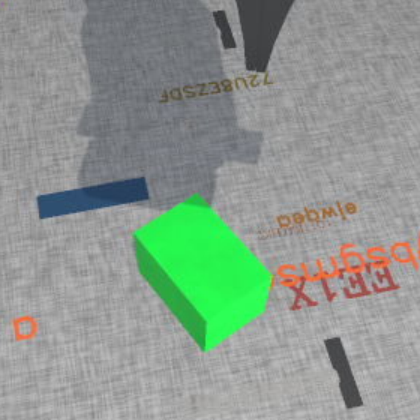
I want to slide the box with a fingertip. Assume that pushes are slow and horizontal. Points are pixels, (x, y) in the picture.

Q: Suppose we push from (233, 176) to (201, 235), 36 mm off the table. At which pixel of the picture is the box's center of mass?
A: (200, 273)

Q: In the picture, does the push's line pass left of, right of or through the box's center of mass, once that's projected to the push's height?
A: Left of it

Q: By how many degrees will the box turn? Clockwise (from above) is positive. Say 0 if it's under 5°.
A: -17
